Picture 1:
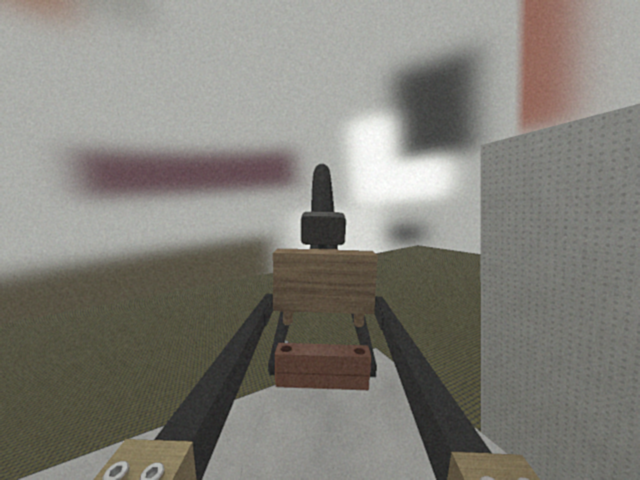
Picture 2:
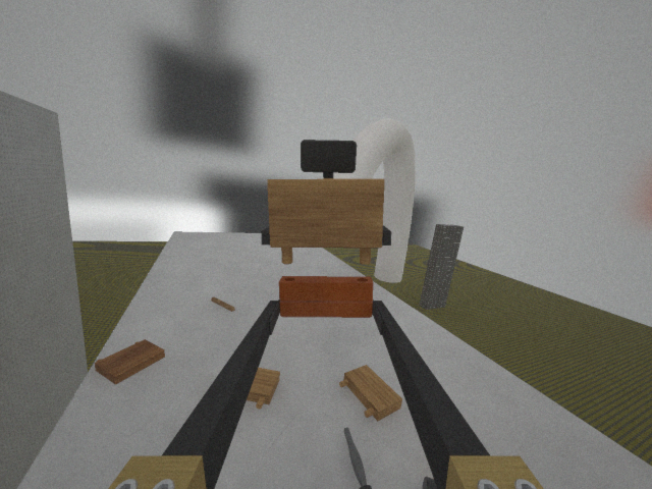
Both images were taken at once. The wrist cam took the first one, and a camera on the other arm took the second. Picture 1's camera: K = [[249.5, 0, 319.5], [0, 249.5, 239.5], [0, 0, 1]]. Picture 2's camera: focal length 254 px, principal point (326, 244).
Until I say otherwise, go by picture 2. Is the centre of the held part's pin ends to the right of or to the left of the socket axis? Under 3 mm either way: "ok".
ok
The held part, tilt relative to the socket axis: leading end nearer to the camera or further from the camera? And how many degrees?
0 degrees
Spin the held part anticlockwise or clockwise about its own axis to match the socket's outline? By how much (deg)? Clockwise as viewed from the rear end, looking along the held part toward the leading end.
0 degrees
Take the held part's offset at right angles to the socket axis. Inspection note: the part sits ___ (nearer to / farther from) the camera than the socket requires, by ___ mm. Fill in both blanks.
Nearer to, 8 mm
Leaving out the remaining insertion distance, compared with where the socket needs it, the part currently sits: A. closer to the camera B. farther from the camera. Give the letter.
A
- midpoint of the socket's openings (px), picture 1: (322, 349)
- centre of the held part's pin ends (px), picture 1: (323, 323)
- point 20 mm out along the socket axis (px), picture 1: (323, 320)
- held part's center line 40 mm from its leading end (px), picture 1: (324, 264)
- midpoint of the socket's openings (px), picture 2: (326, 279)
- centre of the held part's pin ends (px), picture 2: (326, 263)
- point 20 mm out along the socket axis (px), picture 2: (326, 249)
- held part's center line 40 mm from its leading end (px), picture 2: (325, 195)
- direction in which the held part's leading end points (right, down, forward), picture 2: [0.00, 0.98, 0.20]
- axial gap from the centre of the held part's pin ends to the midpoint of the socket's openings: 13 mm
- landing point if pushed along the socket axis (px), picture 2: (326, 284)
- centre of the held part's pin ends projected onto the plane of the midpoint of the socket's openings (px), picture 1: (322, 342)
